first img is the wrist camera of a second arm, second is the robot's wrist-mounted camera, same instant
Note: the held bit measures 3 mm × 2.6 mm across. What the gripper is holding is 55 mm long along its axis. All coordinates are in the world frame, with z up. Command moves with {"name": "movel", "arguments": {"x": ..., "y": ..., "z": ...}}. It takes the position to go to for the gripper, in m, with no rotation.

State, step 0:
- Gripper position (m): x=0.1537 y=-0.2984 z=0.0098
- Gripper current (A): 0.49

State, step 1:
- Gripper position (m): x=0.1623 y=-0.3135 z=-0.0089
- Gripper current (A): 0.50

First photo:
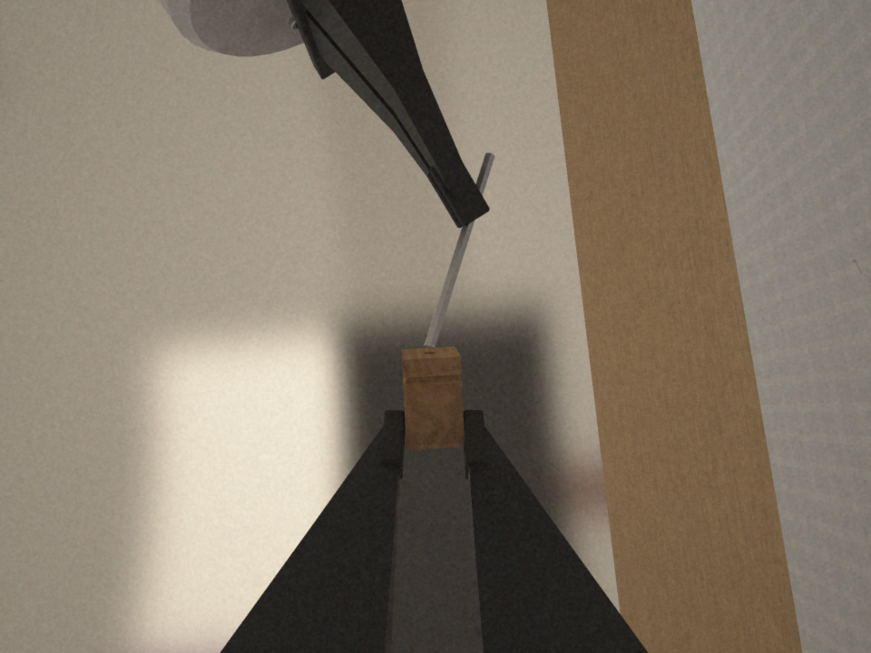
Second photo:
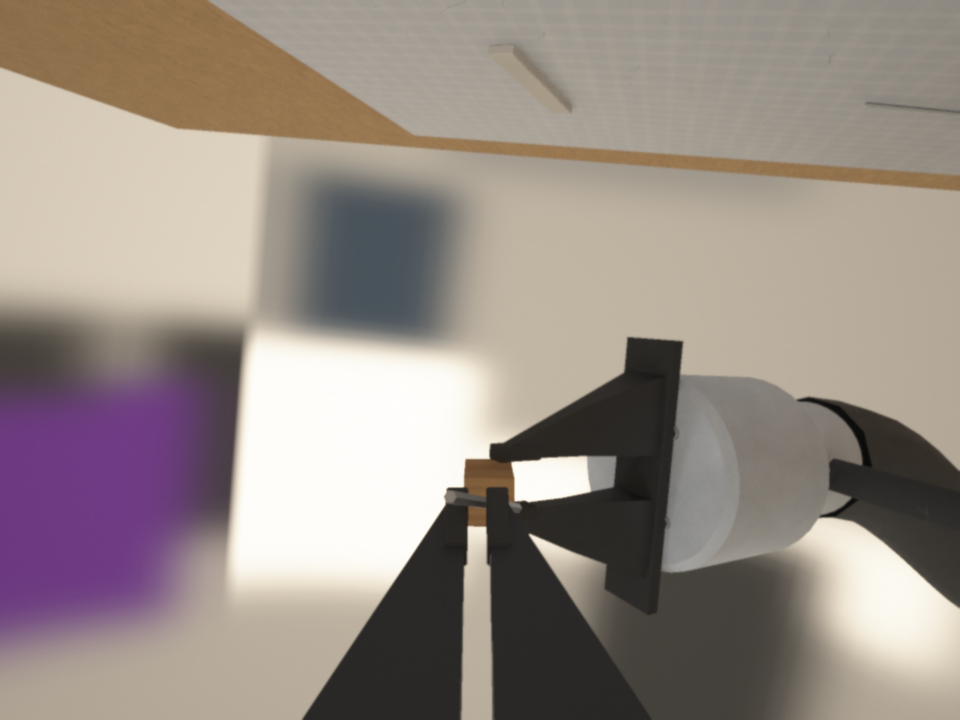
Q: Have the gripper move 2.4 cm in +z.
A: {"name": "movel", "arguments": {"x": 0.1623, "y": -0.3135, "z": 0.0151}}
